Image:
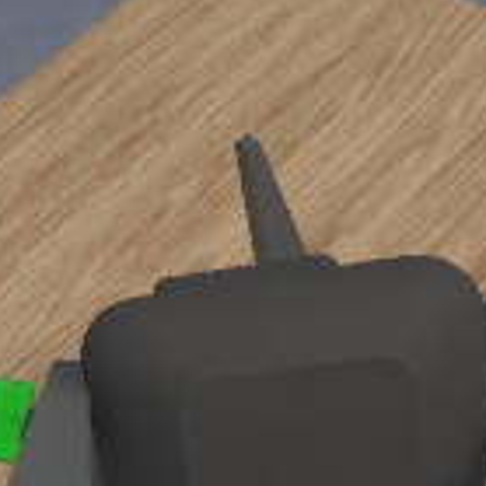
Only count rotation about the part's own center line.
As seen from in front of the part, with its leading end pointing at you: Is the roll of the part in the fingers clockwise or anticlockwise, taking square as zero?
clockwise

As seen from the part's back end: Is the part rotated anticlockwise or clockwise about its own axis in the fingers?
anticlockwise

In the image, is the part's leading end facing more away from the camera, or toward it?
away
